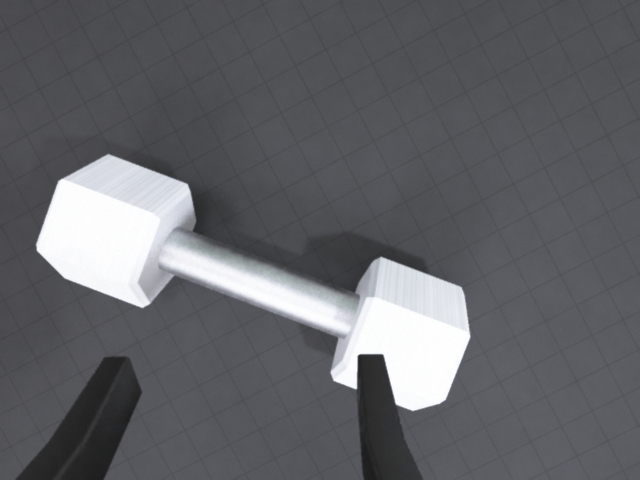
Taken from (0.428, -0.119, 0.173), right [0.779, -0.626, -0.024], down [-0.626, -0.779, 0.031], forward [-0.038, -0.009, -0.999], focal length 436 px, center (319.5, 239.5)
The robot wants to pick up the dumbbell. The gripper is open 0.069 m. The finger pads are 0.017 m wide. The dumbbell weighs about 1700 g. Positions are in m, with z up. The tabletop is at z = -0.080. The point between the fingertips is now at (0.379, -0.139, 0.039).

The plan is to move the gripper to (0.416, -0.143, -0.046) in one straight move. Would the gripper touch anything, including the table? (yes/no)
yes

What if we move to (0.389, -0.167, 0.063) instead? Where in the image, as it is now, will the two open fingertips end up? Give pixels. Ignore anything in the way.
(192, 467) and (462, 466)

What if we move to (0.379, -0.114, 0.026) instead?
(108, 306) and (310, 303)

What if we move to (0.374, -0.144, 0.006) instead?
(172, 365) and (349, 363)

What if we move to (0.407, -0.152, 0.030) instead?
(237, 346) and (446, 343)
